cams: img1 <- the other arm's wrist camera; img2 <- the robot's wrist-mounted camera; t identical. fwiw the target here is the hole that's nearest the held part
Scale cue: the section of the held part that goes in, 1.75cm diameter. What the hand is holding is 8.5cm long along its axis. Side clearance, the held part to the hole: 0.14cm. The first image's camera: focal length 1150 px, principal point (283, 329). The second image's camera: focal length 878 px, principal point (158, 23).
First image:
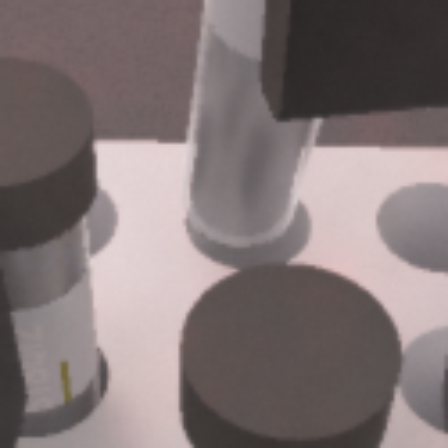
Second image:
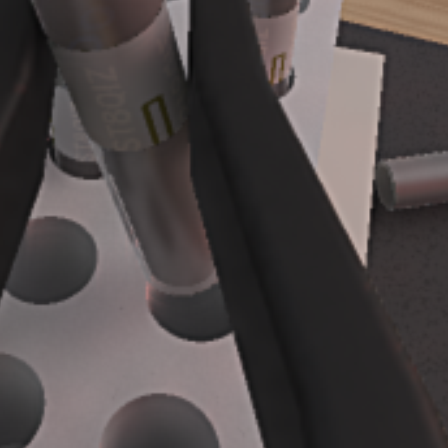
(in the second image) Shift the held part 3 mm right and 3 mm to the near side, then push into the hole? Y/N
No. Swing the held part's tail end 11.9 deg right, pivoting on its tip. Then make that move, and guide it straight in.
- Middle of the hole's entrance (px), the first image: (248, 222)
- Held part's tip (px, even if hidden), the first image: (237, 201)
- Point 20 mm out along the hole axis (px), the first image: (255, 127)
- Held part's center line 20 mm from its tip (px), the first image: (254, 120)
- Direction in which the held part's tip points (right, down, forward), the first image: [-0.15, 0.45, 0.88]
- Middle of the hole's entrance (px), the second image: (198, 292)
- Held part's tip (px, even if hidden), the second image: (186, 256)
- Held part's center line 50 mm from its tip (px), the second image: (124, 72)
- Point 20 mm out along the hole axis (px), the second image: (202, 230)
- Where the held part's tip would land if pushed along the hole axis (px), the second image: (185, 279)
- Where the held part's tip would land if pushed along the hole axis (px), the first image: (235, 236)

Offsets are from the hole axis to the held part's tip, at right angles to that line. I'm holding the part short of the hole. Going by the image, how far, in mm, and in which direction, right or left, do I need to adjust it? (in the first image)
2 mm, right

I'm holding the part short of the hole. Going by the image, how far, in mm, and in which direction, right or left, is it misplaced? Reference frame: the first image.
2 mm, left
